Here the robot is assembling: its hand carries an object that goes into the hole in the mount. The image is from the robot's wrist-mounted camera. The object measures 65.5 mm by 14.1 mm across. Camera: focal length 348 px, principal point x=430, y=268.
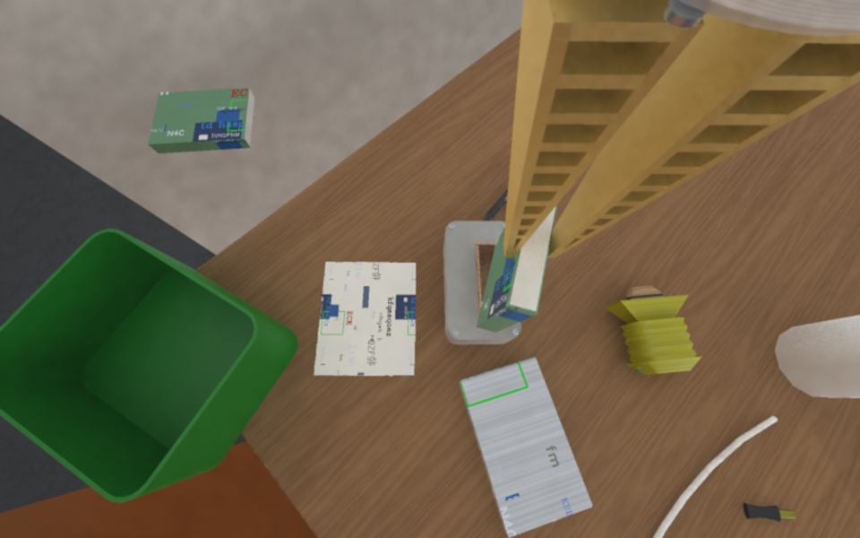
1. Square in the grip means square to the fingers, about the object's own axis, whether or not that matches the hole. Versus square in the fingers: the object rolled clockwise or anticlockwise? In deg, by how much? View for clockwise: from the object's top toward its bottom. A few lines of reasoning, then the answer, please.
Across its bottom, its midline runs from x=487, y=283 to x=504, y=288
Square in the fingers, that would run from x=487, y=286 to x=504, y=286
So it's rolled about 16° clockwise
Answer: 16° clockwise

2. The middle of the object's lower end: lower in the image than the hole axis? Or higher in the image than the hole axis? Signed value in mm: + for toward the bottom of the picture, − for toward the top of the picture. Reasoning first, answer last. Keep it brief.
Bottom at x=495, y=286, hole at x=489, y=282
Gap along the axis ≈ 21.2 mm
Pushed straight in, it lands at x=490, y=293
Its miss has a component of 10.7 px toward the bottom of the picture
Scale that way ≈ 1.22 px/mm
Offset = 10.7 / 1.22 = 8.8 mm
Answer: 8.8

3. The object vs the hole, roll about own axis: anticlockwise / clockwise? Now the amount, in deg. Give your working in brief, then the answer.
Across its bottom, its midline runs from x=487, y=283 to x=504, y=288
Matched to the hole, that would run from x=487, y=286 to x=504, y=286
So it's rolled about 16° clockwise
Answer: 16° clockwise

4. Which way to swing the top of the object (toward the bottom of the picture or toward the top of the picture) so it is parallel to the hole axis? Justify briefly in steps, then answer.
Bottom at x=495, y=286
50 mm back along its center line: x=512, y=267
If it were straight, that would be at x=512, y=262
The difference has a component of 5.2 px toward the bottom of the picture
At about 1.59 px/mm, that's 5.2 / 1.59 = 3.3 mm
Its top leans asin(3.3 / 50) = 4° that way, so its bottom points toward the top of the picture
Answer: up

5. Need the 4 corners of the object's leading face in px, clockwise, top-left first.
x=496, y=243, x=512, y=247, x=494, y=331, x=477, y=327

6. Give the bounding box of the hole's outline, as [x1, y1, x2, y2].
[478, 244, 502, 324]

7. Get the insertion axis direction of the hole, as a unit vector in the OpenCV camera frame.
[-0.02, 0.33, 0.94]
